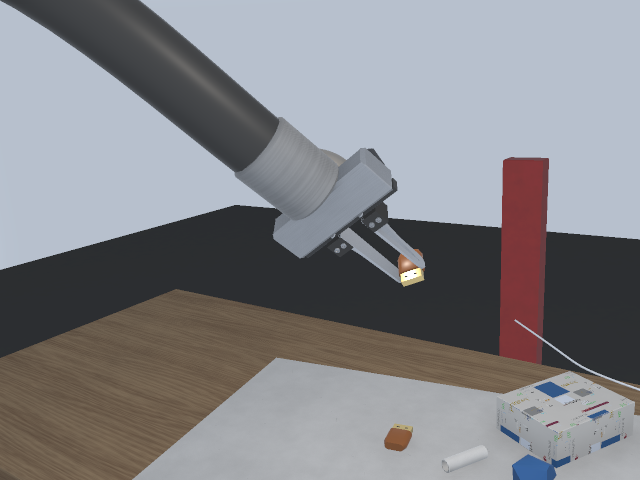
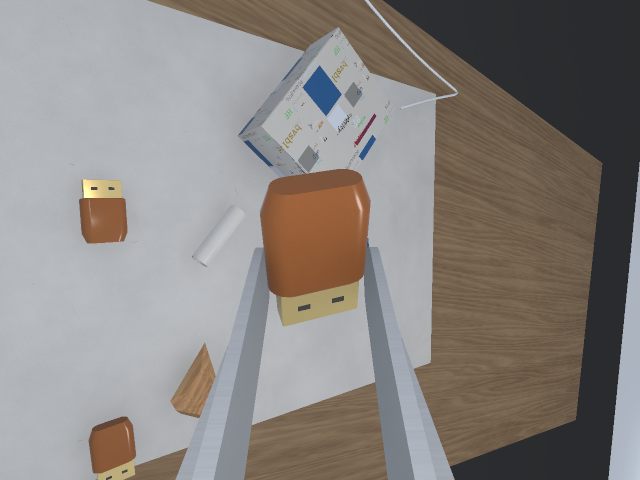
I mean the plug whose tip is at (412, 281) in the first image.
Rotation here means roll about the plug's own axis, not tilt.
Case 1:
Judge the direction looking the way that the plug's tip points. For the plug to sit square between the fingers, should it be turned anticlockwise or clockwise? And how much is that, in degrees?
Clockwise, 18 deg

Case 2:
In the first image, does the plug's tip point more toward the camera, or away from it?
Toward

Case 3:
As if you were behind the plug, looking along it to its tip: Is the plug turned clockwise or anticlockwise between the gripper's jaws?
Anticlockwise
